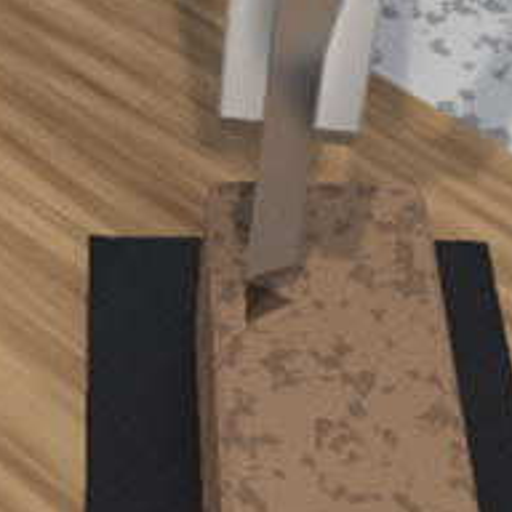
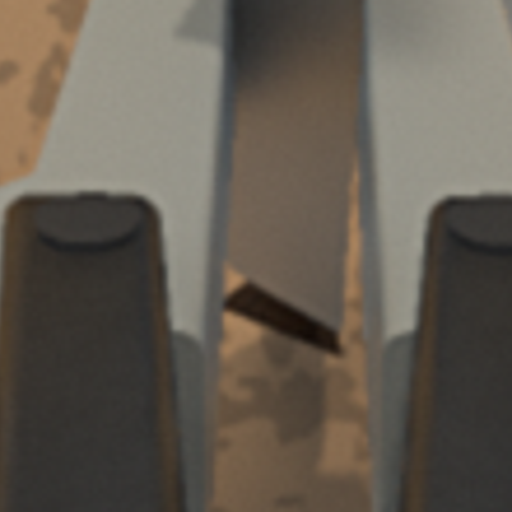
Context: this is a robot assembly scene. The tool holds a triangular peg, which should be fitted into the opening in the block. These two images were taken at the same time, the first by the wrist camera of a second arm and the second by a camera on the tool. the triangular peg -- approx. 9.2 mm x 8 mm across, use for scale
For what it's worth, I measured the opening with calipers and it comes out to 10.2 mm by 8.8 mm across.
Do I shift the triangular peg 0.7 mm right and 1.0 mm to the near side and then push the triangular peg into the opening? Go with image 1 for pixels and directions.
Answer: No. Swing the triangular peg's back end 3 degrees to the far side, pivoting on its tip. Turn it 8 degrees counterclockwise, as seen from its back end. Then make that move, and guide it straight in.
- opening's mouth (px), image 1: (261, 300)
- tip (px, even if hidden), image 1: (262, 262)
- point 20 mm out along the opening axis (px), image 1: (272, 214)
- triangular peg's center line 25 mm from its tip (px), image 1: (277, 153)
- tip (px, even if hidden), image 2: (304, 272)
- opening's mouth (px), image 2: (292, 295)
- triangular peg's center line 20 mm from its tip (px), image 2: (308, 151)
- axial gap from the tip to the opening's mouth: 8.0 mm
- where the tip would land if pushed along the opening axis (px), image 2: (301, 308)
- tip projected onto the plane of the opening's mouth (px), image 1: (258, 296)
